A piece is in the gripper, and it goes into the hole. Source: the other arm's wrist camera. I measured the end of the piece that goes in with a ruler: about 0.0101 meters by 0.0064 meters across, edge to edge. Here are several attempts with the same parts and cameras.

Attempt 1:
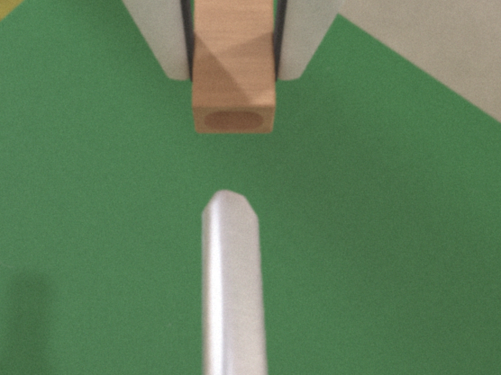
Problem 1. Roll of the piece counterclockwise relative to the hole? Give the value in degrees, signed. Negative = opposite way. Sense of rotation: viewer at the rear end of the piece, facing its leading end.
-33
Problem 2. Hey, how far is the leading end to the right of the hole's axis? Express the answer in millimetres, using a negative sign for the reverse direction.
-1
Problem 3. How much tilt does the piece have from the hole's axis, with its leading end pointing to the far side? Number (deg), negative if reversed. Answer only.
16
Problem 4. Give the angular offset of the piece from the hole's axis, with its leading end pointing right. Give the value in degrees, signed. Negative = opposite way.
-2
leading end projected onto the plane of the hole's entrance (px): (229, 97)

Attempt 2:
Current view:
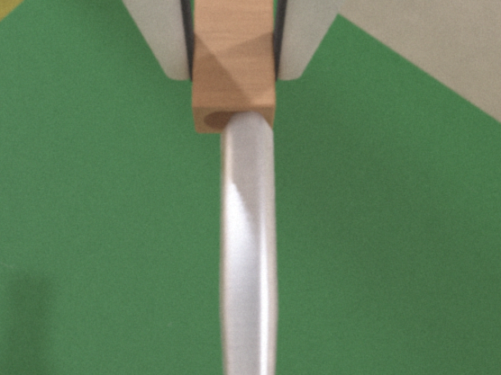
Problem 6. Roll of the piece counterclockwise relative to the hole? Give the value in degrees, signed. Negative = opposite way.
11
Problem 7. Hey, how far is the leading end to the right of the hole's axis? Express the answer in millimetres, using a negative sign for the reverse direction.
3
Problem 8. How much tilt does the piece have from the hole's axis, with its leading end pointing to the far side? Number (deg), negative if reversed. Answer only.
5
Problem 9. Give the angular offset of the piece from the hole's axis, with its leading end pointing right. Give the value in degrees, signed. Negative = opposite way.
0
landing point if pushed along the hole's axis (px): (246, 115)

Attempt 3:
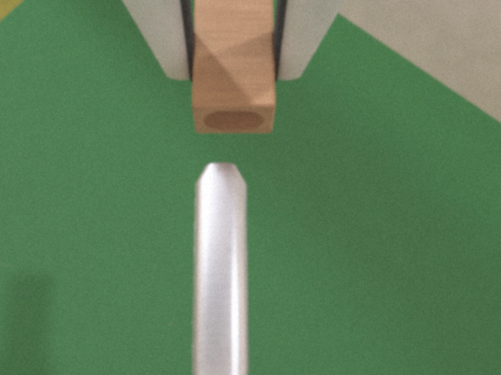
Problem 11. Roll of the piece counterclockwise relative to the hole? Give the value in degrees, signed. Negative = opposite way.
4
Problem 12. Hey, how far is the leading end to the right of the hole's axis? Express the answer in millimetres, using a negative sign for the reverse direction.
-3
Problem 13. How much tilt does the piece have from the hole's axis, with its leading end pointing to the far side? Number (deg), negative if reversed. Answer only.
3
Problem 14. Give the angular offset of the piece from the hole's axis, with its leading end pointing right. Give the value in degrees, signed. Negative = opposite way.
0
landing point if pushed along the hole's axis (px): (220, 127)
